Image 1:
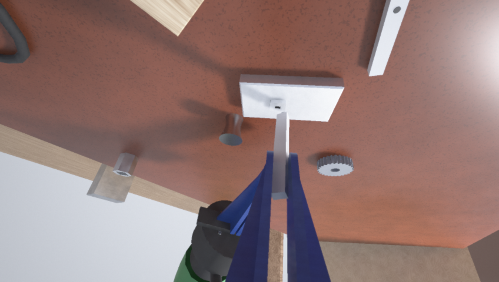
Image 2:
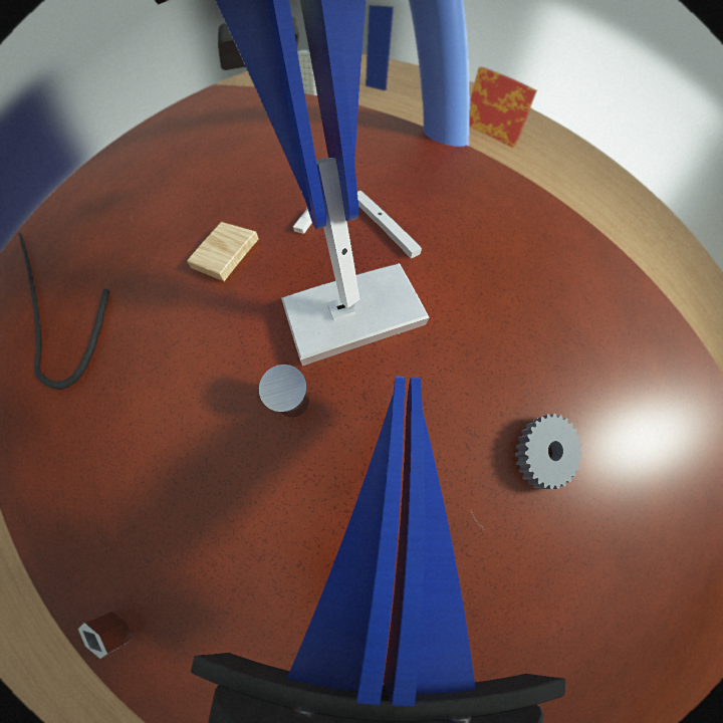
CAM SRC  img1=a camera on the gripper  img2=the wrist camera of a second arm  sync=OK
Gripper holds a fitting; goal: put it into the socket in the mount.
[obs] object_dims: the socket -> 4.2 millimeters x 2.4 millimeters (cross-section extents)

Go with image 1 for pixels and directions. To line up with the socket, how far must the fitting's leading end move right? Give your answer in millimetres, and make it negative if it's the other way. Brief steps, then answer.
Tip at (283, 112), socket at (277, 107)
Gap along the axis ≈ 1.8 mm
Pushed straight in, it lands at (283, 110)
Its miss has a component of 5.6 px right
Scale that way ≈ 1.27 px/mm
Offset = 5.6 / 1.27 = 4.4 mm
Answer: -4.4
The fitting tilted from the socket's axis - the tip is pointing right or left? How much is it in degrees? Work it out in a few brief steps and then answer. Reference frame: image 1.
Tip at (283, 112)
50 mm back along its center line: (280, 157)
If it were straight, that would be at (281, 170)
The difference has a component of 1.5 px left
At about 1.56 px/mm, that's 1.5 / 1.56 = 1.0 mm
Its tail end leans asin(1.0 / 50) = 1° that way, so its tip points right
Answer: 1° right
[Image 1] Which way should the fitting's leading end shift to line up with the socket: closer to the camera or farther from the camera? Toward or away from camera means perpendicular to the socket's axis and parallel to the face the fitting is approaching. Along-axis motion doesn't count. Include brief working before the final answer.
Image 1: tip at (283, 112), socket at (277, 107)
Image 2: tip at (351, 308), socket at (341, 306)
Let g be the gap along the axis, d the offset away from image 1's camera, and s the offset to the right in image 1
s ≈ 4.4 mm
In image 1 it looks 3.9 mm out along the axis: 0.77 g + 0.64 d - 0.01 s = 3.9
In image 2 it looks -1.0 mm out along the axis: 0.52 g - 0.8 d + 0.29 s = -1.0
Solving: g = 1.8 mm, d = 4.0 mm
Answer: closer
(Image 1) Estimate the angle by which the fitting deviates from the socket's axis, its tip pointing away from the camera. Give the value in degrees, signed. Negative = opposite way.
18
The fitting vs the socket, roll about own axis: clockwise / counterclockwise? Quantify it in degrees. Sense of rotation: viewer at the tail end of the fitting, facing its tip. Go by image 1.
Unclear from this view: somewhere between 0° and 40° counterclockwise. I'd look again from closer, or from another side.
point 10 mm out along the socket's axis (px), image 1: (277, 117)
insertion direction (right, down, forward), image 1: [0.10, -0.86, 0.50]
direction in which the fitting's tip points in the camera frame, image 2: [0.12, 0.60, 0.79]
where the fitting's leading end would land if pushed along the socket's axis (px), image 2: (351, 309)
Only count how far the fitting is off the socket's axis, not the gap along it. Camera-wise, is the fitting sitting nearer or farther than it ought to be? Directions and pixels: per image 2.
nearer
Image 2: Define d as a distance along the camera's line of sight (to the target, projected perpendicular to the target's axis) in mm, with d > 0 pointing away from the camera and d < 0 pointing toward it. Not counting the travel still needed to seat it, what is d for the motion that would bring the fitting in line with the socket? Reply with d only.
2.1
